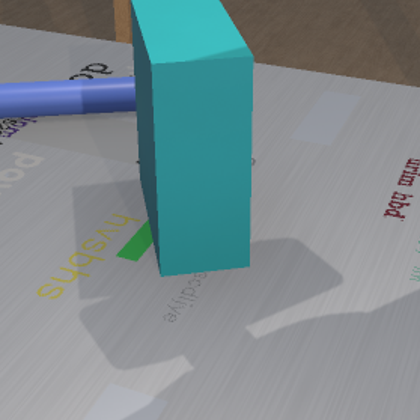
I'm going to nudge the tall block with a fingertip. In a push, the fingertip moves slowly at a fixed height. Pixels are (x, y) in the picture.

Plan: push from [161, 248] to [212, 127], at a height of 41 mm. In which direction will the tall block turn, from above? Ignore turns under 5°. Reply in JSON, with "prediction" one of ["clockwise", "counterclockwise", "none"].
{"prediction": "counterclockwise"}

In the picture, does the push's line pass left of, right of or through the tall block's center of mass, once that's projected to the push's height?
Right of it

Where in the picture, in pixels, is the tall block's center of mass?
[188, 126]
